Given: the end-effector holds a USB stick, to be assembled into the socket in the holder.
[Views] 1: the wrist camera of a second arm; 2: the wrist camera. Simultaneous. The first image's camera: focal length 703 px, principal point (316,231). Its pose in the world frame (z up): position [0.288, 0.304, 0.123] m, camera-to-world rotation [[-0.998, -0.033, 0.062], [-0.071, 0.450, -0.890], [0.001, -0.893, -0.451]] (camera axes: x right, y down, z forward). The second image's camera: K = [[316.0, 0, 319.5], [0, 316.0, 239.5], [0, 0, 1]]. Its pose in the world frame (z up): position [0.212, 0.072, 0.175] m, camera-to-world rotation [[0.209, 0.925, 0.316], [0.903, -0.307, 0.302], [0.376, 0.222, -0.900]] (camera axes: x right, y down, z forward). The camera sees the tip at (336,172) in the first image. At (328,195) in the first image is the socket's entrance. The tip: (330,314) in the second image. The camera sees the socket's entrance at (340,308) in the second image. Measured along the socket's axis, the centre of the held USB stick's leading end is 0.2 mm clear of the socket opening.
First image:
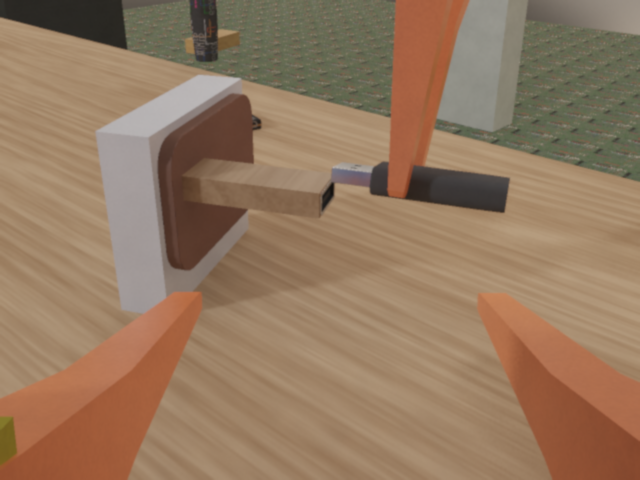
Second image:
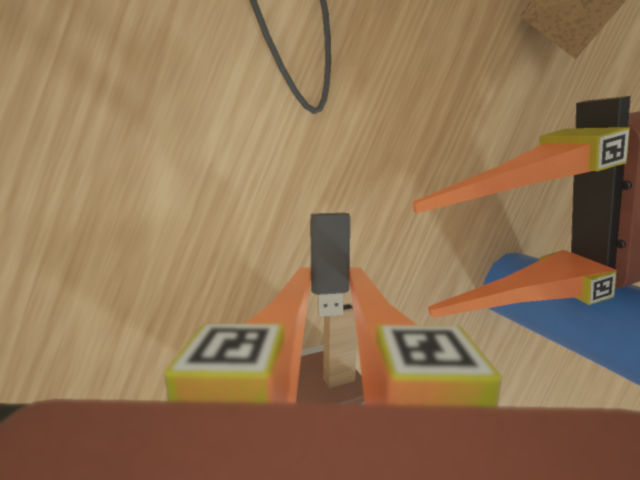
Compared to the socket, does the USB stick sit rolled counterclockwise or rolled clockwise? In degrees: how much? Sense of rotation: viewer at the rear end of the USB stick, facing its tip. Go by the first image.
Clockwise, 13.4°

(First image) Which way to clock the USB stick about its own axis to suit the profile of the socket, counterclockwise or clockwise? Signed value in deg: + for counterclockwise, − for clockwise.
13.4

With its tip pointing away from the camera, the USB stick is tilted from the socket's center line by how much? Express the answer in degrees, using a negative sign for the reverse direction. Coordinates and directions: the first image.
-0.6

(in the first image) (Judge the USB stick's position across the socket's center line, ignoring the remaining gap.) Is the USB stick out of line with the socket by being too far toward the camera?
No

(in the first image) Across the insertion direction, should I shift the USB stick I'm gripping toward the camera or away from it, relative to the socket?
I should shift it toward the camera.

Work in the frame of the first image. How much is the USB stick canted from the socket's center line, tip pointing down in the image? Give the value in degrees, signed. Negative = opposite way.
-0.9

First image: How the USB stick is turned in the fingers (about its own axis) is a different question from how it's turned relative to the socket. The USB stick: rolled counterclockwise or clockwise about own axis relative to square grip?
Counterclockwise

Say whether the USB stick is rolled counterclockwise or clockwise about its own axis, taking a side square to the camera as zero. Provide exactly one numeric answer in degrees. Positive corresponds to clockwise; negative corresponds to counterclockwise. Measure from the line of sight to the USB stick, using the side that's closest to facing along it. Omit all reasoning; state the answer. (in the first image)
-9.6
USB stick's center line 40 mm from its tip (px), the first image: (474,190)
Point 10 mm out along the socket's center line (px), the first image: (361,199)
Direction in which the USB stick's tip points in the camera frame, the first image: [-0.96, -0.15, 0.25]
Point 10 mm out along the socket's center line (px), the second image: (340,289)
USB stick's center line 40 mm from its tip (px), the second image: (330,233)
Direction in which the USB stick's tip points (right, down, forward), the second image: [0.01, 0.97, 0.22]
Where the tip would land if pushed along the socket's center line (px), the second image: (330,314)
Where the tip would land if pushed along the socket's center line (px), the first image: (335,171)

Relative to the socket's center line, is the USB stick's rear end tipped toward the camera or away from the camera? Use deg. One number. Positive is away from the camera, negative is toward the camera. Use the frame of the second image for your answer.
0.9
